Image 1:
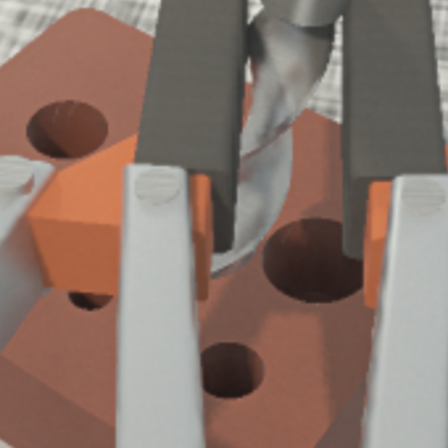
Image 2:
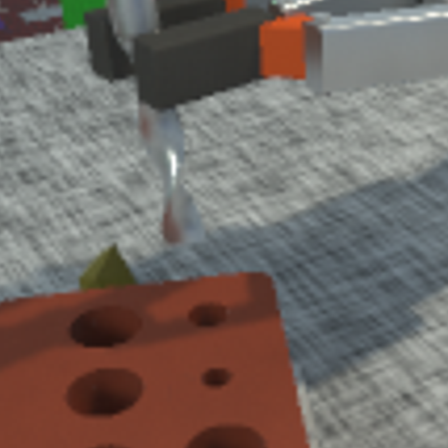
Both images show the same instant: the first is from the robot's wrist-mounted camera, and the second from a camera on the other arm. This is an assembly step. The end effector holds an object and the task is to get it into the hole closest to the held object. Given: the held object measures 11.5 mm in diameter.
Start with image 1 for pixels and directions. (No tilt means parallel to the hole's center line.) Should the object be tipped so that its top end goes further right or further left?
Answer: left
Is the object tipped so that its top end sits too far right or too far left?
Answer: right
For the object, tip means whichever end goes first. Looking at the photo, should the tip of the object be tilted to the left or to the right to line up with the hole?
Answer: To the right.
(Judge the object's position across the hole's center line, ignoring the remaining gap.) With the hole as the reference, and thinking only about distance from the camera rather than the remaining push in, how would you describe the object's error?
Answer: Further from the camera than the target
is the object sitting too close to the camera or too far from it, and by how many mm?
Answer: too far from the camera, 4.7 mm
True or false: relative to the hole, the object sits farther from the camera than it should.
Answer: True
